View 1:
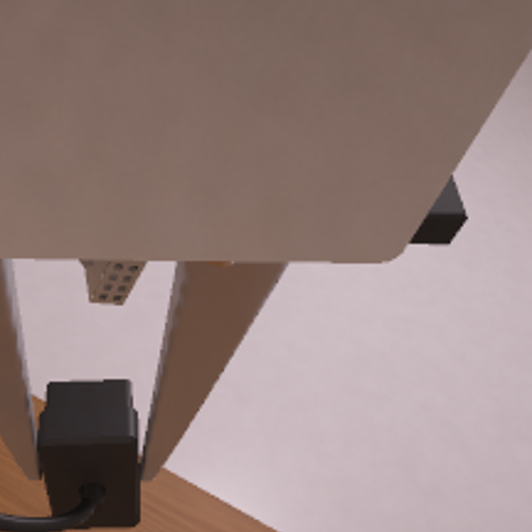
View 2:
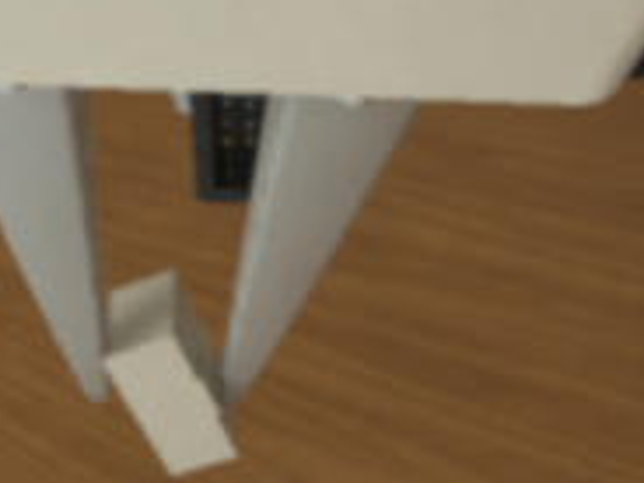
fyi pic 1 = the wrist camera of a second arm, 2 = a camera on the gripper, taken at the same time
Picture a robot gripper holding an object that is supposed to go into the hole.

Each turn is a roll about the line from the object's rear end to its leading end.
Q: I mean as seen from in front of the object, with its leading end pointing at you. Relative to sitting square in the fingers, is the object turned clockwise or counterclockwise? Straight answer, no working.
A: clockwise
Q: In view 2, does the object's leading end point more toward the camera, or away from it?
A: away
